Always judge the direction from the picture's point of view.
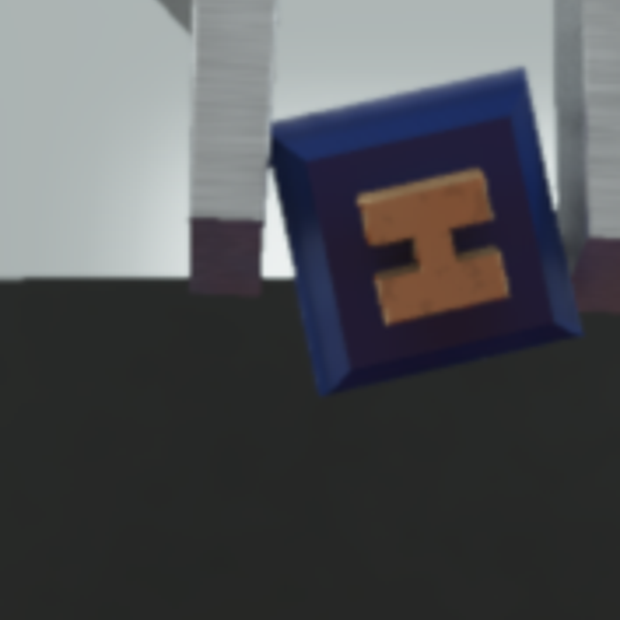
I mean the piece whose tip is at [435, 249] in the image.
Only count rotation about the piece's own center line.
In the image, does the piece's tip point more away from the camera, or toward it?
Toward
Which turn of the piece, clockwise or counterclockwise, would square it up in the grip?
Clockwise
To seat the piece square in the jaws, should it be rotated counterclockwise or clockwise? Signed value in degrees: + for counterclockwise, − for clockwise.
-16
